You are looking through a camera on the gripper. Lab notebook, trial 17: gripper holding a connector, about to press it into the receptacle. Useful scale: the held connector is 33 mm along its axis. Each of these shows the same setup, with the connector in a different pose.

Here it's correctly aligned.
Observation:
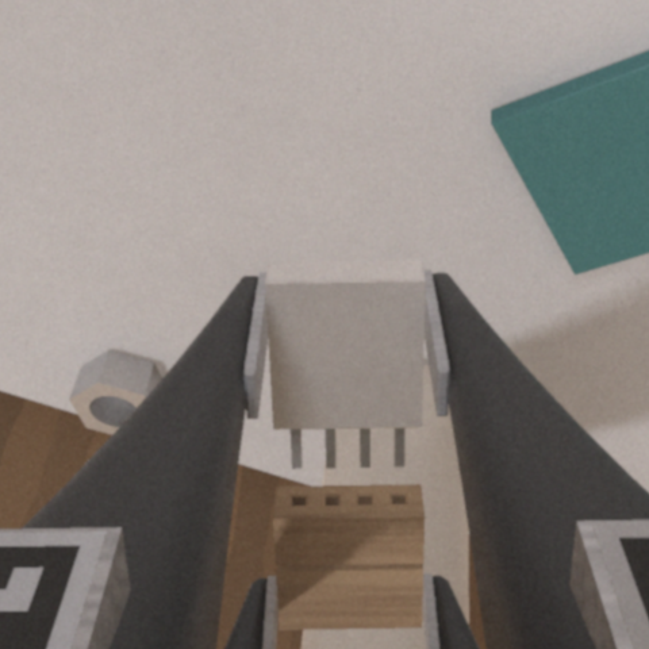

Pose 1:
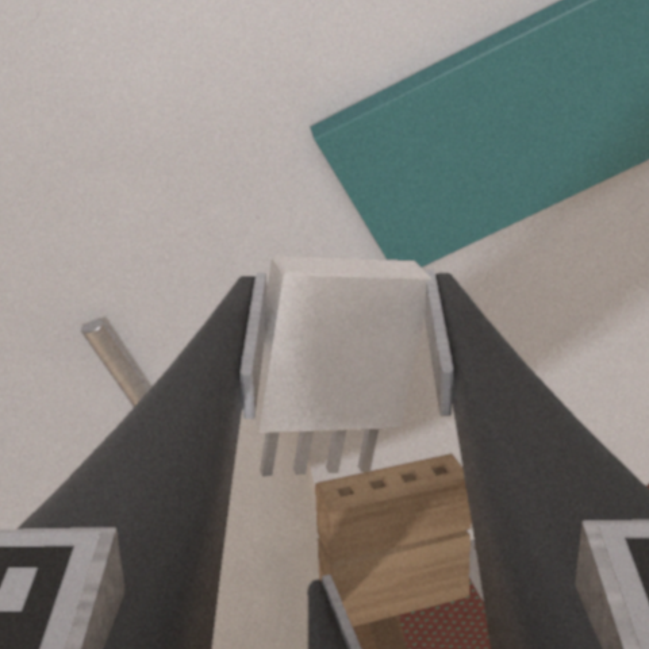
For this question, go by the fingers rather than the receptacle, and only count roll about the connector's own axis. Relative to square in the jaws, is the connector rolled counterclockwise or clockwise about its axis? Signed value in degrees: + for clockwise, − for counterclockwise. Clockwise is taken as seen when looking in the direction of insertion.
-19
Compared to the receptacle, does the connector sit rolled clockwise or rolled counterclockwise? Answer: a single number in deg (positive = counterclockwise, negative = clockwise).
0
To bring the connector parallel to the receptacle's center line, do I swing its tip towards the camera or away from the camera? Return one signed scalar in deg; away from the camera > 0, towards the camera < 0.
+3
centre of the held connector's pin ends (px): [315, 471]
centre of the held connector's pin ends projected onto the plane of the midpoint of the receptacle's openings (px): [316, 494]

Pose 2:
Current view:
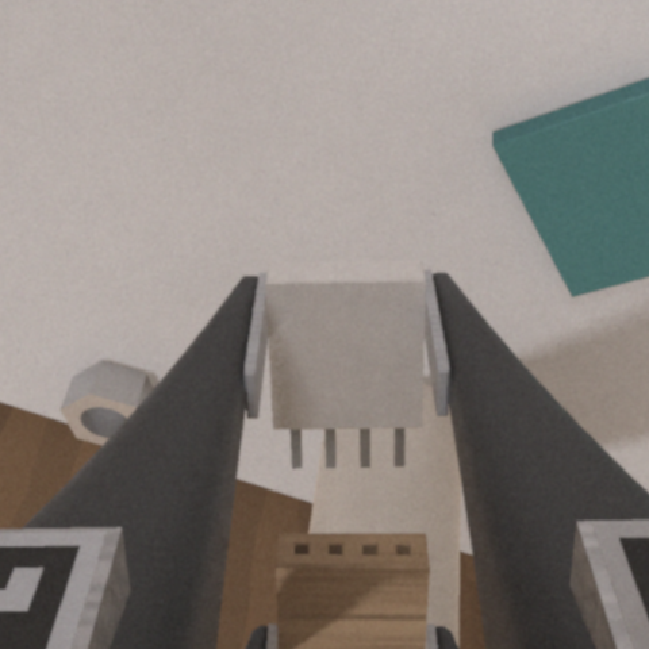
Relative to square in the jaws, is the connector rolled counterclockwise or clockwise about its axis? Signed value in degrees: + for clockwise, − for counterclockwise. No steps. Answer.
0
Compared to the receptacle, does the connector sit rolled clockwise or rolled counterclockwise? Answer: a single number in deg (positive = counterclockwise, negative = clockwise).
0
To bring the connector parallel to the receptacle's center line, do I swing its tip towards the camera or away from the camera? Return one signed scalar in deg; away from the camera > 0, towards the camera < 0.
0
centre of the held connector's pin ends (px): [348, 464]
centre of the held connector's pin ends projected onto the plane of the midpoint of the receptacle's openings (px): [347, 526]

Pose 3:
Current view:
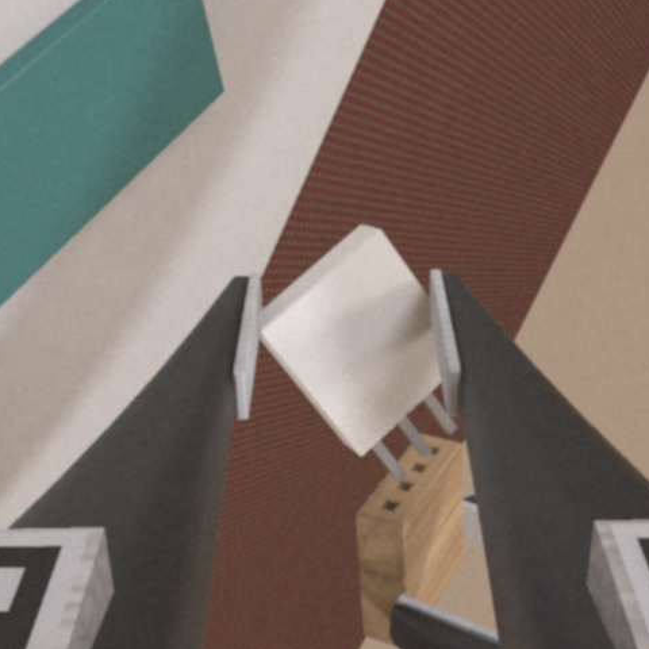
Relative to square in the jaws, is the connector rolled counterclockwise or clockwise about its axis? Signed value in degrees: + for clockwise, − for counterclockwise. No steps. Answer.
-27
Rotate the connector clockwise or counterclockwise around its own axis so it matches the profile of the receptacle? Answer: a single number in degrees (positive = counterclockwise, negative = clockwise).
+36
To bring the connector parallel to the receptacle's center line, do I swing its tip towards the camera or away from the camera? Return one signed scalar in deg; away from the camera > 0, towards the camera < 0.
-3
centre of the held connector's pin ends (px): [439, 441]
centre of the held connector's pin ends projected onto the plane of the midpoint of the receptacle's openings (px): [440, 481]

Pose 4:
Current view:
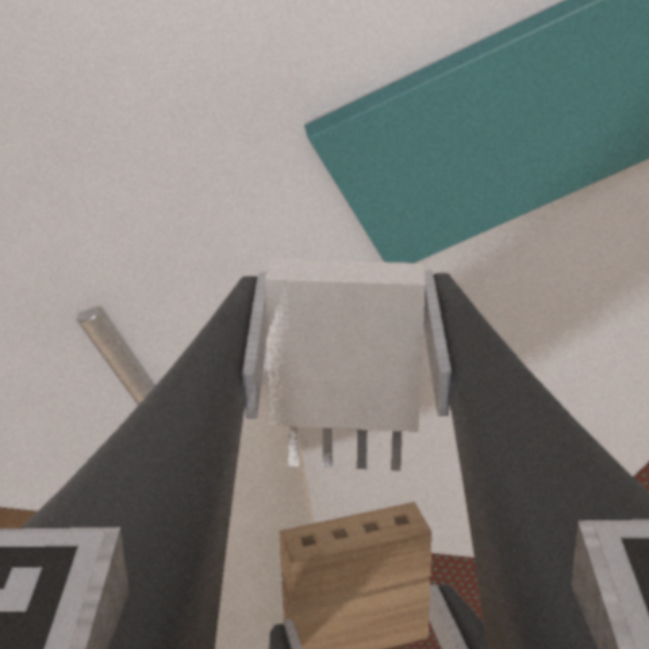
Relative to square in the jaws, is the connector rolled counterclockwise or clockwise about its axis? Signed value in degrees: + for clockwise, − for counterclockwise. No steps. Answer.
+4
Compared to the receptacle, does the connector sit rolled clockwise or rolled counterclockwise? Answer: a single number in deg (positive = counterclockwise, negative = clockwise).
-21
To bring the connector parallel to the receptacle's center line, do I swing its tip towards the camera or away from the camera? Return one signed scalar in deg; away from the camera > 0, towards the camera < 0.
0
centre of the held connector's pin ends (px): [344, 465]
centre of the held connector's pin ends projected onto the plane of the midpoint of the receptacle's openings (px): [345, 532]

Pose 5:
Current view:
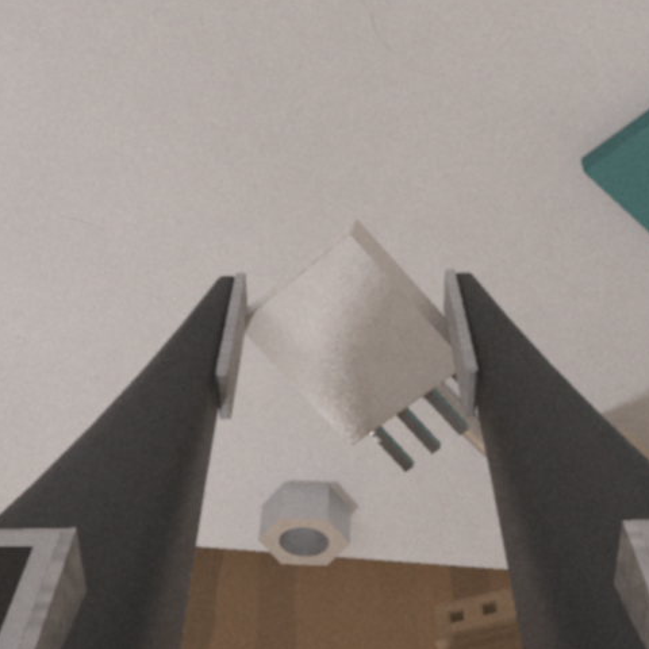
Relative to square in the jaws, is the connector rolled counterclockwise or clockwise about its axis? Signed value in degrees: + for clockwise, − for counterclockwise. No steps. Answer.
+14
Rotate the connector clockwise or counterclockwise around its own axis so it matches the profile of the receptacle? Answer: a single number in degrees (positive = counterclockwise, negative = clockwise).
+8
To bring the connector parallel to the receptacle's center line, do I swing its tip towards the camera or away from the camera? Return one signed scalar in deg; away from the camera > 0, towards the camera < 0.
+9
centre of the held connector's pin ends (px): [450, 439]
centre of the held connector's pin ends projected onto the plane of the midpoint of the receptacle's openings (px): [504, 602]

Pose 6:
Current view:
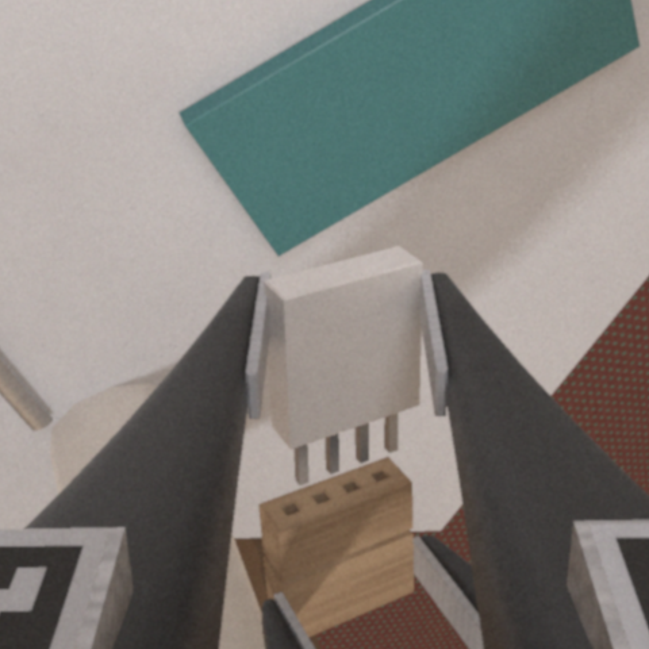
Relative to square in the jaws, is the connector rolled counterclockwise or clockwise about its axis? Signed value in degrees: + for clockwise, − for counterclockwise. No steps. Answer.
-29
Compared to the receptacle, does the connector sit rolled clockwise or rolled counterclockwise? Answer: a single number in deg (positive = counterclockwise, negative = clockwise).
+1
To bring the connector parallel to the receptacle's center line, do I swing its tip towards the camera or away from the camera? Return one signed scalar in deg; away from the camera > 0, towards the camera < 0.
0
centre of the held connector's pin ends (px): [347, 464]
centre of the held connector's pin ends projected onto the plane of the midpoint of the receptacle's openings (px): [349, 493]

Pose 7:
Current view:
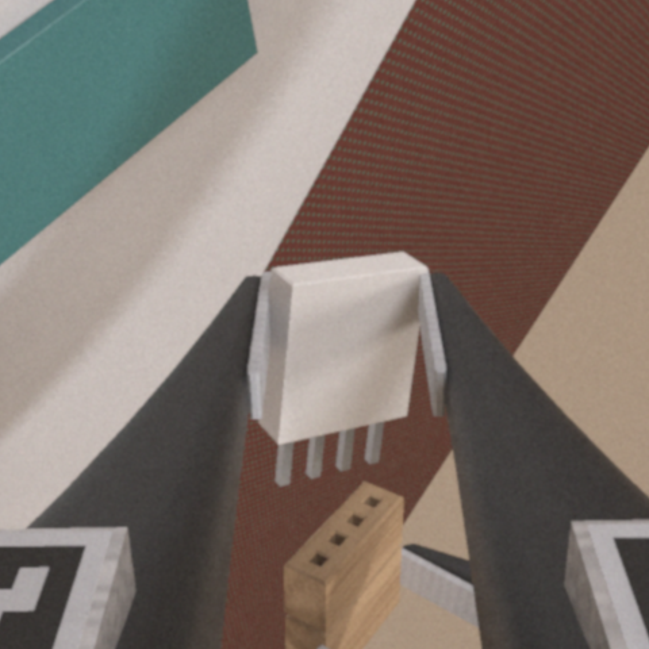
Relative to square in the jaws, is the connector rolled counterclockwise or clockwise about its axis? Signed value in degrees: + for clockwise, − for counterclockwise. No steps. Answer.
-31
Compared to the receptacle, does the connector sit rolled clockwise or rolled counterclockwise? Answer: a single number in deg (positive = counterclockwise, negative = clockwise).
-27
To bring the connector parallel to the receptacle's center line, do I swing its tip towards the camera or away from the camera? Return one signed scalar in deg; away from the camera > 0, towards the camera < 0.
+6
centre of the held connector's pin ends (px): [328, 471]
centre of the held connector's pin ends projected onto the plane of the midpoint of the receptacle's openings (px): [328, 530]
